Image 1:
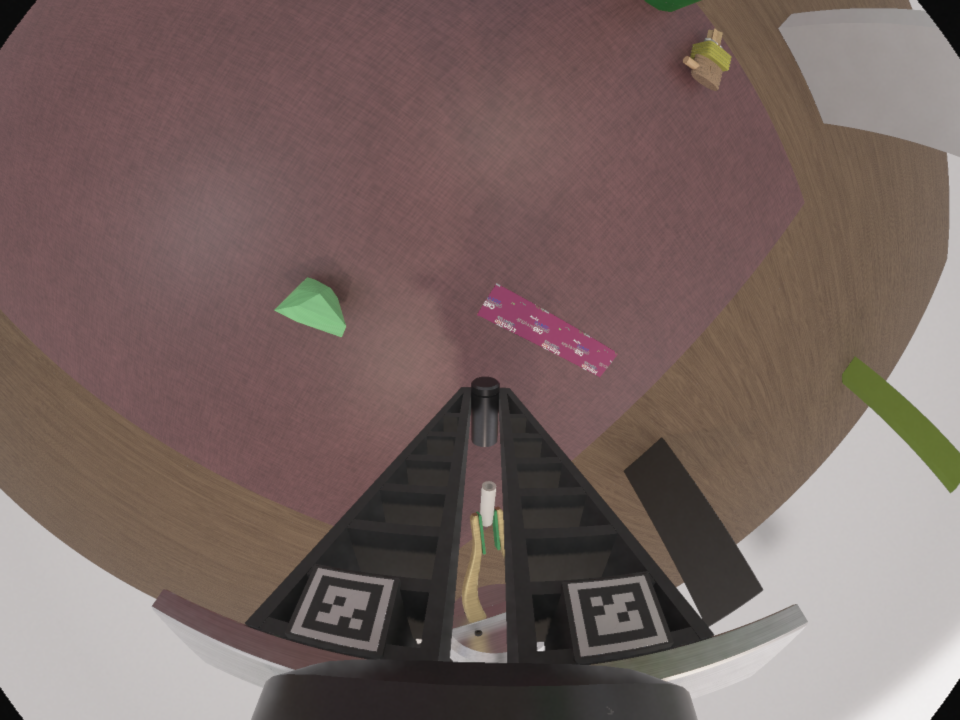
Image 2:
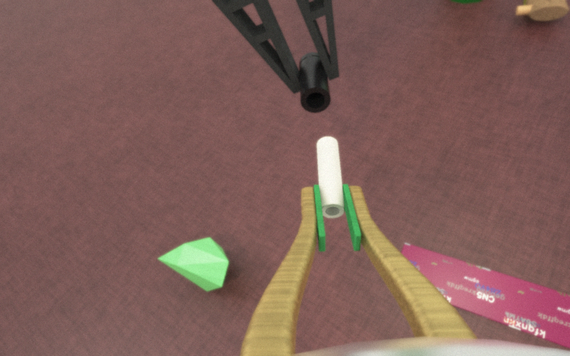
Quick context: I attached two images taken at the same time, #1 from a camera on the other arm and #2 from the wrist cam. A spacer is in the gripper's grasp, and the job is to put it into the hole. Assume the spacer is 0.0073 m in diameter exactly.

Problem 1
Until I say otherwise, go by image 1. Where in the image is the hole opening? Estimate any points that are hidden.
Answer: (484, 439)
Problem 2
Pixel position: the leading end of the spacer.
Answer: (489, 486)
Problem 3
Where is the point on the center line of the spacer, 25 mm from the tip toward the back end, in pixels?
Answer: (486, 517)
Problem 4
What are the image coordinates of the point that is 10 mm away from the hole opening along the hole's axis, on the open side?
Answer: (484, 456)
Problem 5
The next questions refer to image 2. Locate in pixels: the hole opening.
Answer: (315, 100)
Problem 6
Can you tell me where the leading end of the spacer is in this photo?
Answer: (327, 144)
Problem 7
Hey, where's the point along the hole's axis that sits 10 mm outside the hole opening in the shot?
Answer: (316, 115)
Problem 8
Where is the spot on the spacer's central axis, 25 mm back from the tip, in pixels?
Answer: (331, 200)
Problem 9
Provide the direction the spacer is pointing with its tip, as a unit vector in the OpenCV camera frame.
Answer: [0.01, -0.74, 0.68]
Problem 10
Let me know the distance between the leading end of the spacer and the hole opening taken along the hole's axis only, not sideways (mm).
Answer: 29.2 mm
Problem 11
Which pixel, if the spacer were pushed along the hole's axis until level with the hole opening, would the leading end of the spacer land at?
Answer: (322, 97)
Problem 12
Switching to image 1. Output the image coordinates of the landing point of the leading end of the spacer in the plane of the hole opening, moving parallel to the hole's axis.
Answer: (490, 439)
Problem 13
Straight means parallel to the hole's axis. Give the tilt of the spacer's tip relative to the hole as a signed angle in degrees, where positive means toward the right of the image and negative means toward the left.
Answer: +2°
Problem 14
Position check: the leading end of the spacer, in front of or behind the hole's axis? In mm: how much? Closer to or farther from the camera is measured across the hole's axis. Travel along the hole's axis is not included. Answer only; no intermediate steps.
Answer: in front, 0.3 mm
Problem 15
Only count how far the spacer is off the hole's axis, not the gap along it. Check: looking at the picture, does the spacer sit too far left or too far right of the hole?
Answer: Too far right
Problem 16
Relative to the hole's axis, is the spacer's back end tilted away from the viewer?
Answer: yes
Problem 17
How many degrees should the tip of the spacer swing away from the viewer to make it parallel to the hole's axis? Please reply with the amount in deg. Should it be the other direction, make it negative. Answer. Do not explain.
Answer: 2
